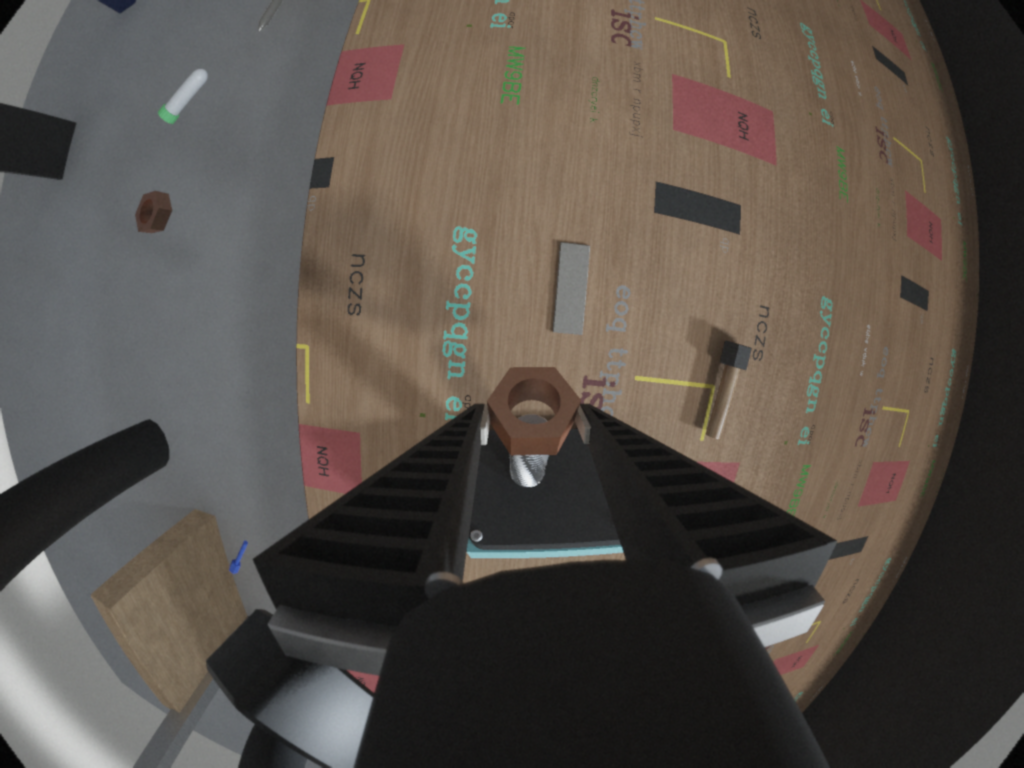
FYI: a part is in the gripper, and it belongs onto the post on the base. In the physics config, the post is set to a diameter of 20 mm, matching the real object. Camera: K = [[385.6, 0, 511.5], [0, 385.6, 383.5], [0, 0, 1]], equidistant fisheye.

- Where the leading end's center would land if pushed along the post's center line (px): (531, 432)
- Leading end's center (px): (532, 420)
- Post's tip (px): (531, 431)
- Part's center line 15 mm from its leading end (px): (534, 403)
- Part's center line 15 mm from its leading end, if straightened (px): (534, 403)
